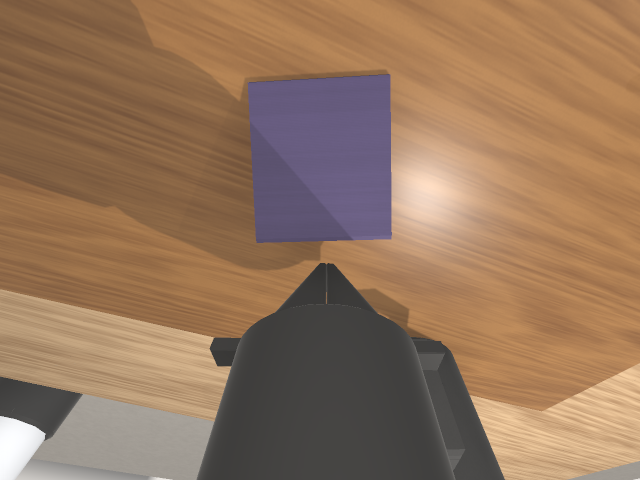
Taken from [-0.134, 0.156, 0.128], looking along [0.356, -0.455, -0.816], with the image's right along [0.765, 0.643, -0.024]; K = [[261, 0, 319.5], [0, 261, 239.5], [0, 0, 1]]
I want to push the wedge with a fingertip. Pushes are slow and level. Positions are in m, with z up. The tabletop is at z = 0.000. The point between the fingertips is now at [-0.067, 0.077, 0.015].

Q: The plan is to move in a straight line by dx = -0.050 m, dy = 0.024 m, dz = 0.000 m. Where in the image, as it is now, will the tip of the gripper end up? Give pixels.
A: [280, 193]

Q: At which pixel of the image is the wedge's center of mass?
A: [321, 174]

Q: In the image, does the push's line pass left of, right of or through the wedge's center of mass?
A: Left of it

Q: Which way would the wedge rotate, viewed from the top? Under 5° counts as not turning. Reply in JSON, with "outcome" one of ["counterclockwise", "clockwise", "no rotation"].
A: {"outcome": "clockwise"}

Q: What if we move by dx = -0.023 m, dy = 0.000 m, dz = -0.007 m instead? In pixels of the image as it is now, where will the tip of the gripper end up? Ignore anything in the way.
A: [296, 245]

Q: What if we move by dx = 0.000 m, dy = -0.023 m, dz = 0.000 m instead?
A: [301, 294]

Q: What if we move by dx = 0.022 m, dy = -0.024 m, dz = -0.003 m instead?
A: [327, 307]
